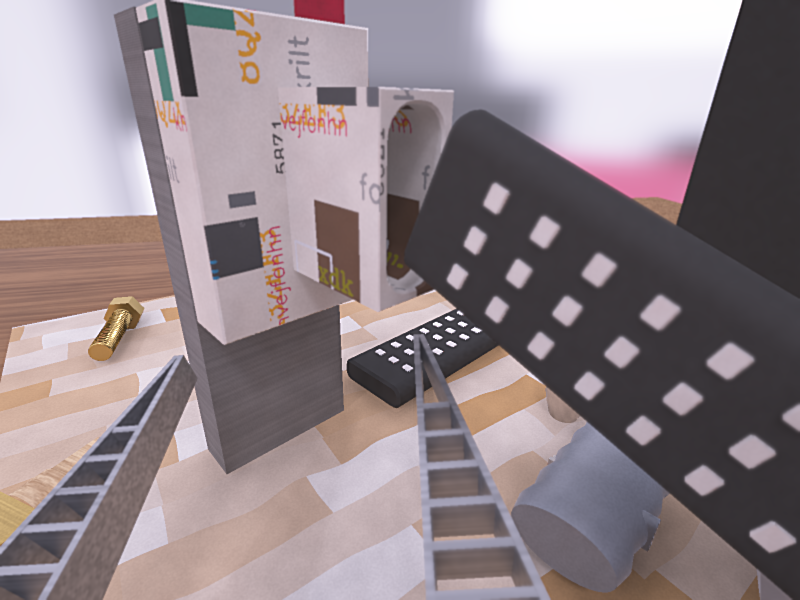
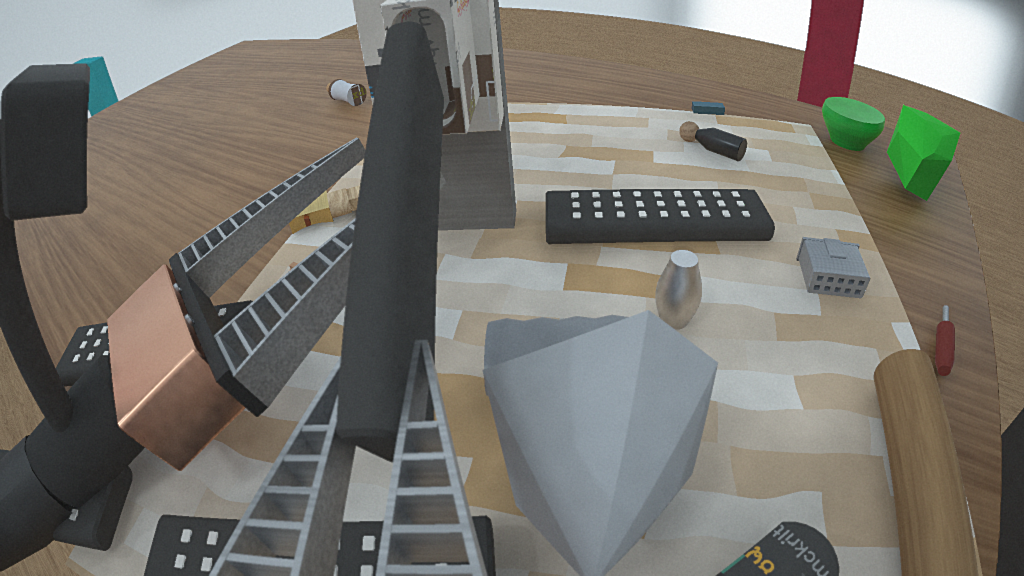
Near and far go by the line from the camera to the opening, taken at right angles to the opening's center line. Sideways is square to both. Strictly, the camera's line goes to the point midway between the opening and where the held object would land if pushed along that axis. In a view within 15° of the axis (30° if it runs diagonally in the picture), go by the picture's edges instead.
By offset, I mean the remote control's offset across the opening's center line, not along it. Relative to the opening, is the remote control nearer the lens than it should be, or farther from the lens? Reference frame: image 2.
Nearer
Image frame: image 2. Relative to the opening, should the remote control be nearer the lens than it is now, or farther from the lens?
Farther
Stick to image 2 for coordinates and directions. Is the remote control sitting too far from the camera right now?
No
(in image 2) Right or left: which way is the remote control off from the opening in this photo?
It's off to the left.
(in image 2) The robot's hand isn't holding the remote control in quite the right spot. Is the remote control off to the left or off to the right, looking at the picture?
It's off to the left.
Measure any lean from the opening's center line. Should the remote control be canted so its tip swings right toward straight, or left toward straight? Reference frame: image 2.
Right
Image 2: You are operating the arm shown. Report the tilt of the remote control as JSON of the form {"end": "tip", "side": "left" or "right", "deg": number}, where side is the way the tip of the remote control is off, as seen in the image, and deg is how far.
{"end": "tip", "side": "left", "deg": 18}
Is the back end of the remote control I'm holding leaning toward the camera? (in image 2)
No.
